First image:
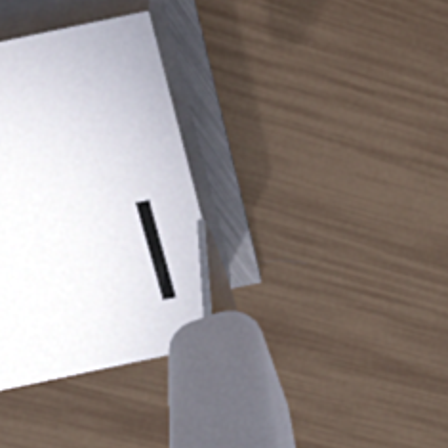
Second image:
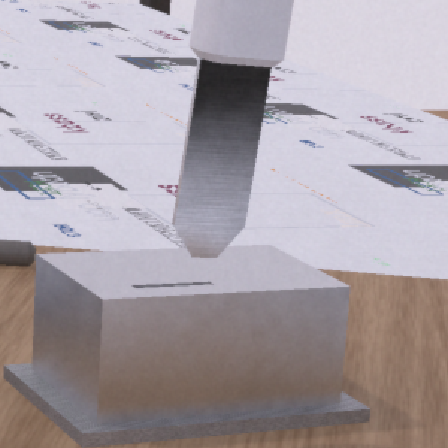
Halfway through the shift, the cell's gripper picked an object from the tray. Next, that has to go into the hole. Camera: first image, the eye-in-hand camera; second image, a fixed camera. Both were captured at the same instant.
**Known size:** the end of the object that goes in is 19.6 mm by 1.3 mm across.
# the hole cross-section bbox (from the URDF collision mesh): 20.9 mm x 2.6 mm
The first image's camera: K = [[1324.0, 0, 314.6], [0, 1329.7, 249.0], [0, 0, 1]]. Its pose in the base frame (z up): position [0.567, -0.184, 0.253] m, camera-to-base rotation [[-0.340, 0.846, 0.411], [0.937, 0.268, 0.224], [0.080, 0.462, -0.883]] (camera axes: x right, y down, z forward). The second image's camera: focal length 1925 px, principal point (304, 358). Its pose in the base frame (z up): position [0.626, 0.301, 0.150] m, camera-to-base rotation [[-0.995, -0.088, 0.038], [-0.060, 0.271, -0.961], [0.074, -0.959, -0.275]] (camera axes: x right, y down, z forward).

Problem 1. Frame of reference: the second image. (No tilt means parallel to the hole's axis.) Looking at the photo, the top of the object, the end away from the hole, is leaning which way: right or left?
right
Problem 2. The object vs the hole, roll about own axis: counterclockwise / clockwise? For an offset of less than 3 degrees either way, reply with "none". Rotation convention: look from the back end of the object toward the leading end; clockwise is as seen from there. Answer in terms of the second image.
counterclockwise
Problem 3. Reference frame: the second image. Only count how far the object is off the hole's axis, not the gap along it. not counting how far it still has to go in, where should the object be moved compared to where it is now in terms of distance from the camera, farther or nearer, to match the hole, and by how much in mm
farther, 9.8 mm
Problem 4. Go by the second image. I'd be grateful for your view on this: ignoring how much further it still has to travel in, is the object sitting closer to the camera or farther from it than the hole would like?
closer
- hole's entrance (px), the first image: (156, 250)
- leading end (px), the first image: (216, 251)
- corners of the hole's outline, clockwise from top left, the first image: (135, 202), (149, 199), (176, 297), (162, 300)
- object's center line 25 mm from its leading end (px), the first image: (222, 311)
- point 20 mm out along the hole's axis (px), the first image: (153, 305)
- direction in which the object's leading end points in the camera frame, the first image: [-0.11, -0.38, 0.92]
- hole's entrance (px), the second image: (173, 284)
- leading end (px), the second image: (203, 257)
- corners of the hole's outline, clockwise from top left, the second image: (131, 285), (209, 281), (213, 284), (135, 288)
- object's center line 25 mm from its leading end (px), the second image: (220, 155)
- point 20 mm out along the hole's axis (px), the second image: (177, 205)
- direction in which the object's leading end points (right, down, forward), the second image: [-0.17, 0.95, 0.27]
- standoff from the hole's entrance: 9.6 mm
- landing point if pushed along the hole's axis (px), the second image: (201, 296)
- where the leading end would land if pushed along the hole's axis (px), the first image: (216, 227)
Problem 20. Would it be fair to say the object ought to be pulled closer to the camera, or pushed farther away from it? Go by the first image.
pushed
